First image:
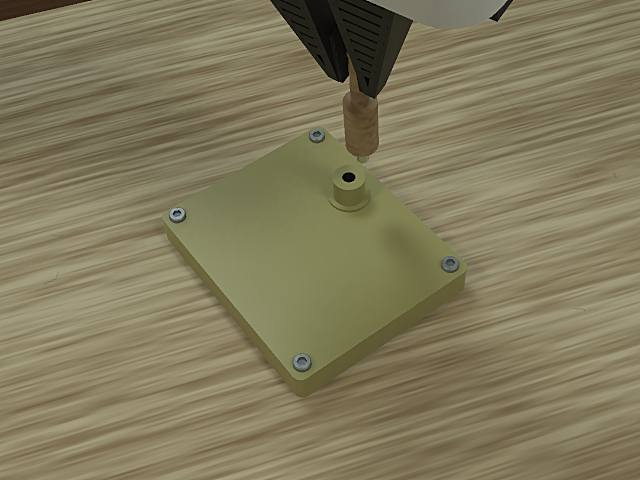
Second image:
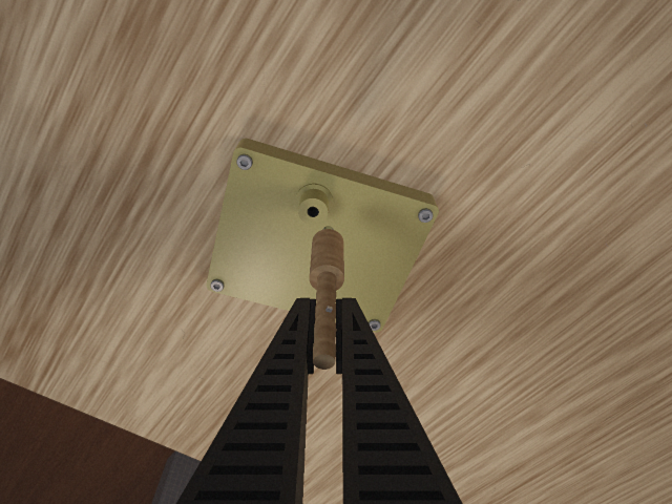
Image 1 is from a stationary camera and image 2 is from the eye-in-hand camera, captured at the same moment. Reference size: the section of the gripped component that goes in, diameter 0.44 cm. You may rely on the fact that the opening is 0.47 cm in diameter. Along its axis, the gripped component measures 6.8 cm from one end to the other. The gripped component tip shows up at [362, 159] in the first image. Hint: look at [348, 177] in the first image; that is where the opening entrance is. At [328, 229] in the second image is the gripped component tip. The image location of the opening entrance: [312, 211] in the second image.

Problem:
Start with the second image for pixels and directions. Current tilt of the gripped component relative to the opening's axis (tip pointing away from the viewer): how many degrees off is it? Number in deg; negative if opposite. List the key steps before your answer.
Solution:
If it were straight, the gripped component would be seen about 29° from end-on
It's seen about 32° from end-on
Its tail end leans 32 - 29 = 3° away from the viewer, so its tip points toward the viewer
Answer: -3
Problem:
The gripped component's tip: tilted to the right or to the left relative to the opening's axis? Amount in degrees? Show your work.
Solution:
Tip at [328, 229]
50 mm back along its center line: [325, 316]
If it were straight, that would be at [324, 309]
The difference has a component of 2.1 px to the right
At about 3.27 px/mm, that's 2.1 / 3.27 = 0.6 mm
Its tail end leans asin(0.6 / 50) = 1° that way, so its tip points to the left
Answer: left, 1°
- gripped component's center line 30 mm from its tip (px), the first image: [360, 104]
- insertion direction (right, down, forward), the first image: [0.04, 0.60, 0.80]
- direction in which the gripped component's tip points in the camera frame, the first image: [0.07, 0.56, 0.83]
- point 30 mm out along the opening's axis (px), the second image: [308, 248]
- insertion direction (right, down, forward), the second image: [0.01, -0.52, 0.85]
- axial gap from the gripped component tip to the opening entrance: 15.0 mm
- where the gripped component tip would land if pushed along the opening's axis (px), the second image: [329, 212]
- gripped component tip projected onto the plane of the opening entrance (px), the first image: [363, 185]
